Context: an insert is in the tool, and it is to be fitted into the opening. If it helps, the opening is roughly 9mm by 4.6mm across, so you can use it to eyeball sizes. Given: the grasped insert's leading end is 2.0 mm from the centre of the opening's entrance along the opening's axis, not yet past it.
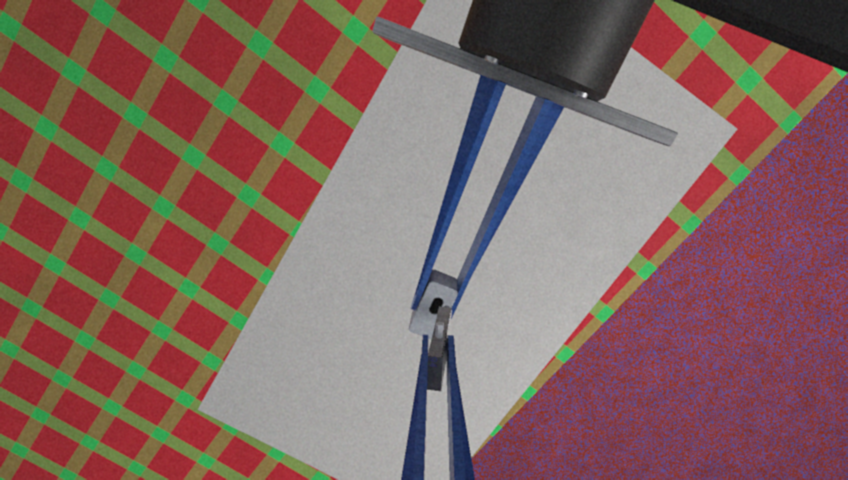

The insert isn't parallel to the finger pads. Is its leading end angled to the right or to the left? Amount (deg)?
7° right

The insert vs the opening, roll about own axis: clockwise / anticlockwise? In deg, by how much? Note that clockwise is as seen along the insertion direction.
21° anticlockwise

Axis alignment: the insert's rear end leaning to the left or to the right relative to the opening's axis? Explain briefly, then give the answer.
Leading end at [446, 312]
30 mm back along its center line: [439, 350]
If it were straight, that would be at [445, 347]
The difference has a component of 6.5 px to the left
At about 2.39 px/mm, that's 6.5 / 2.39 = 2.7 mm
Its rear end leans asin(2.7 / 30) = 5° that way, so its leading end points to the right
Answer: left

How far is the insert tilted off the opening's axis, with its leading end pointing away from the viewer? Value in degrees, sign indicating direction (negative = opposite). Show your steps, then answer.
Leading end at [446, 312]
30 mm back along its center line: [439, 350]
If it were straight, that would be at [445, 347]
The difference has a component of 3.4 px away from the viewer
At about 2.05 px/mm, that's 3.4 / 2.05 = 1.7 mm
Its rear end leans asin(1.7 / 30) = 3° that way, so its leading end points toward the viewer
Answer: -3

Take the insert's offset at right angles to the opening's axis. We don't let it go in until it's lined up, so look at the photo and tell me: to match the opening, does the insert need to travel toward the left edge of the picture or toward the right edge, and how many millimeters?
Toward the left edge, 5.3 mm

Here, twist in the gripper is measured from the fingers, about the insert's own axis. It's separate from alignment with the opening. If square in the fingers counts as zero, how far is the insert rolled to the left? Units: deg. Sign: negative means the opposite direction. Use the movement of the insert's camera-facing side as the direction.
0

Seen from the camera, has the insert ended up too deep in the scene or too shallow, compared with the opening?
Too deep

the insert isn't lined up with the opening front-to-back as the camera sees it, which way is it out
back, away from the camera

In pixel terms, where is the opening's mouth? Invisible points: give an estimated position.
[436, 305]

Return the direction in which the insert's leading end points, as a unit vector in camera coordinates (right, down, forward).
[0.15, -0.37, 0.91]

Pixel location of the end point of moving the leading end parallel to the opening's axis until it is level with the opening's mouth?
[446, 310]
